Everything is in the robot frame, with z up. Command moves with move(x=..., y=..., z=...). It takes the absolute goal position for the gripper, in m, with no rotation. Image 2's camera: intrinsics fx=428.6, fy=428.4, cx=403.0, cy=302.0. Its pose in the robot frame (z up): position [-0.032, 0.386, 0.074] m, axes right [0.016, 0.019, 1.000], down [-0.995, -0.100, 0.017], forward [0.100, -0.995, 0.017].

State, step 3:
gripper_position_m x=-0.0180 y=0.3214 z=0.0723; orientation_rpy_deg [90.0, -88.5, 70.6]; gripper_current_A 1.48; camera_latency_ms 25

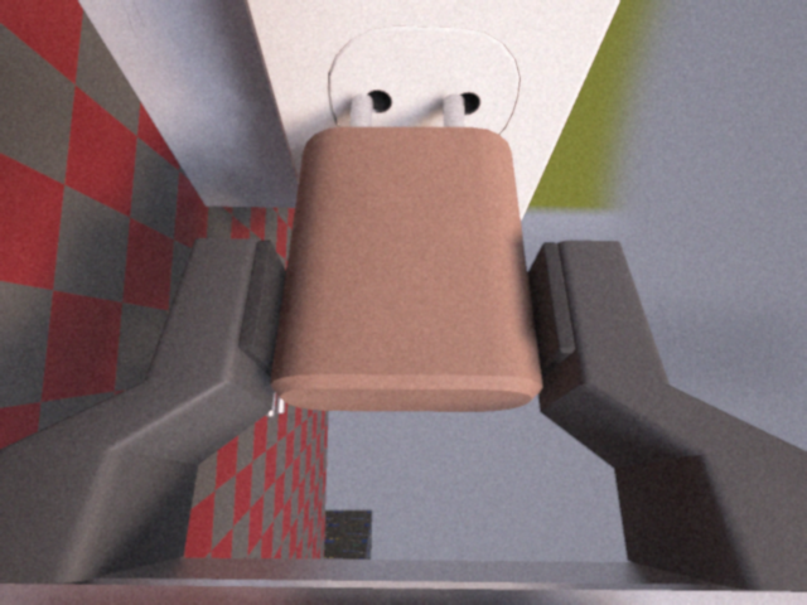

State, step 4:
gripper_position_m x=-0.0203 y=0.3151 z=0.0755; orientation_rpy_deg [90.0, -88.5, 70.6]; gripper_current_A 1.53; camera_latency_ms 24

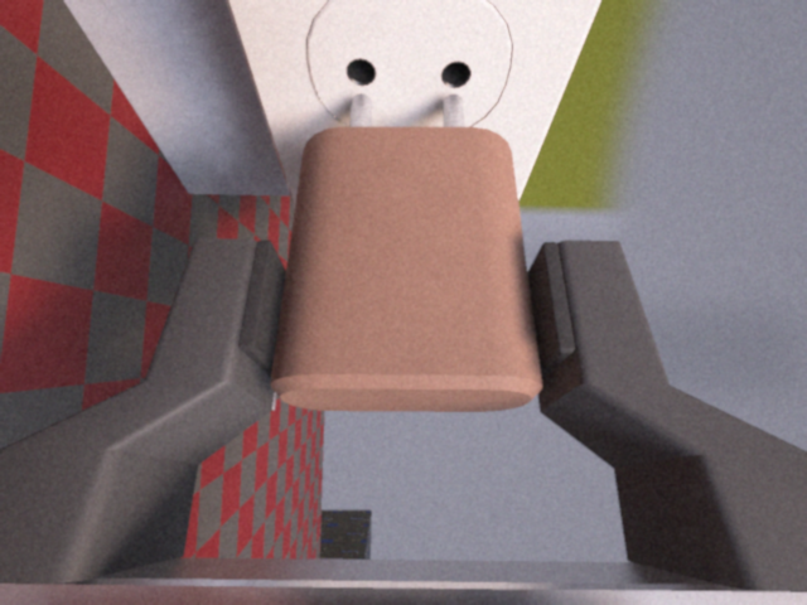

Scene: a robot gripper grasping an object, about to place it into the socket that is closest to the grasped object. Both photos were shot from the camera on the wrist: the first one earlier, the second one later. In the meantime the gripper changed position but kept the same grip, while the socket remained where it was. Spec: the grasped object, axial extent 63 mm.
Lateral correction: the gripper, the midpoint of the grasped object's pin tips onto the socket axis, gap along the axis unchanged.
move(x=-0.0186, y=0.3199, z=0.0756)

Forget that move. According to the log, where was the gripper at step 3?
x=-0.0180 y=0.3214 z=0.0723

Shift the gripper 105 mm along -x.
move(x=-0.1253, y=0.3151, z=0.0755)
